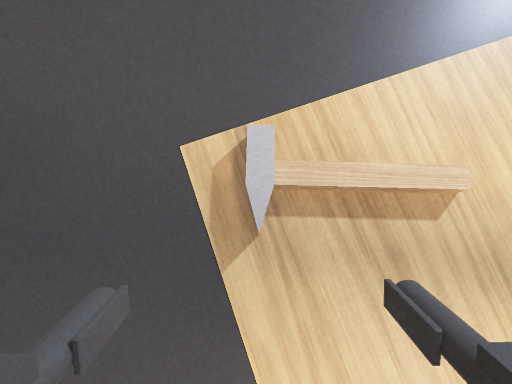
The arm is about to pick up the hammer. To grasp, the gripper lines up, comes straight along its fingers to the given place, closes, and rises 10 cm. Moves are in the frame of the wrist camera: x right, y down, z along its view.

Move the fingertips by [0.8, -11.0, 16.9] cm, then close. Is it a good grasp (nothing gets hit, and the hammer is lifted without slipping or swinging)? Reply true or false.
false

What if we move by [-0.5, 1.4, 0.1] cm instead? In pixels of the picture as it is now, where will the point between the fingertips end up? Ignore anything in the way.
[242, 331]

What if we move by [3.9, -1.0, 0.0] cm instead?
[361, 268]

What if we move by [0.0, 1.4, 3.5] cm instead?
[256, 302]
